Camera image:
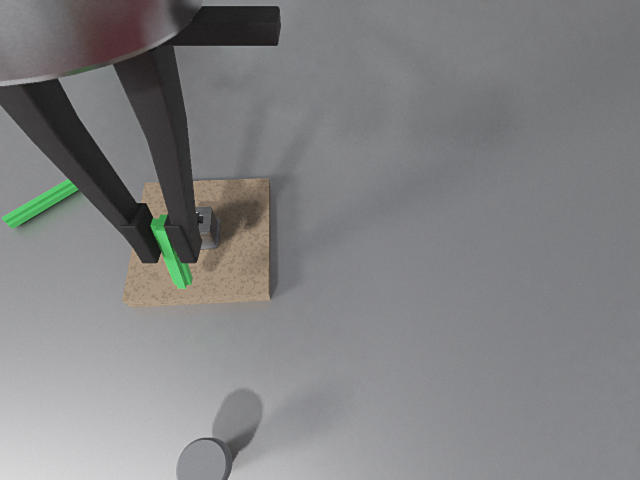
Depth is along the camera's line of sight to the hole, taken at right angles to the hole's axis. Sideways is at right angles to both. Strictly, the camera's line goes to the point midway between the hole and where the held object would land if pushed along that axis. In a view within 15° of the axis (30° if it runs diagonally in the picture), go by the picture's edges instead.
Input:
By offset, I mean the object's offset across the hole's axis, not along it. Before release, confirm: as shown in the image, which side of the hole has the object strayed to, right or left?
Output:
Left
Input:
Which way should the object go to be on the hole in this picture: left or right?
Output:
right
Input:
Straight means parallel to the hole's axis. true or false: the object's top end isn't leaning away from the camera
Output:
false
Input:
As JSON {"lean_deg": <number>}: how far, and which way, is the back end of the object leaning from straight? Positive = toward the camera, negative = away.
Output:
{"lean_deg": -3.7}
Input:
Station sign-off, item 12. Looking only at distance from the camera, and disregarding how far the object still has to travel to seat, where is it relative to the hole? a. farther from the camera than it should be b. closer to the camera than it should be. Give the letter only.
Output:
b
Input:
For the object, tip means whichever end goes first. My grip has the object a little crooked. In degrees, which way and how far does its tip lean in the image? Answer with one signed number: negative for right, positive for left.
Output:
9.2°
